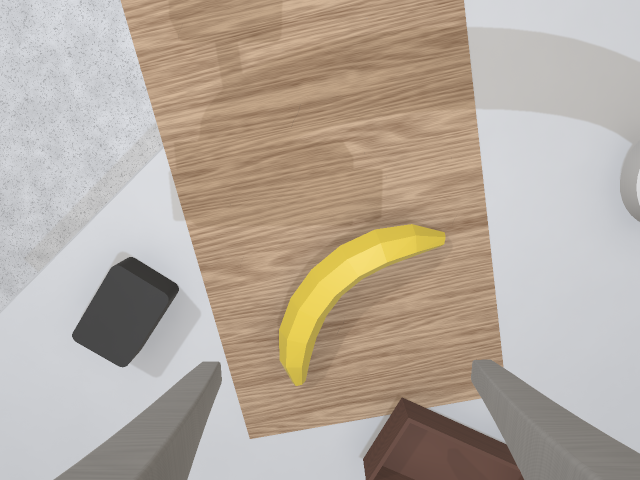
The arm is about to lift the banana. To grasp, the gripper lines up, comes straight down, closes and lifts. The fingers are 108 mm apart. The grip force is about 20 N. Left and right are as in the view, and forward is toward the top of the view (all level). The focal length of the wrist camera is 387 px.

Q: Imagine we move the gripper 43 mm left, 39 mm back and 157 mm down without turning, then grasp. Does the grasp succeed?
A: No.

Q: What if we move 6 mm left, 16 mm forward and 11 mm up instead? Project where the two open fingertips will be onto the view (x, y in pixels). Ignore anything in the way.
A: (196, 351) and (471, 349)

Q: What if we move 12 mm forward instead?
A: (219, 345) and (474, 343)

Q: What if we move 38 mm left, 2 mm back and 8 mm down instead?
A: (143, 365) and (381, 363)
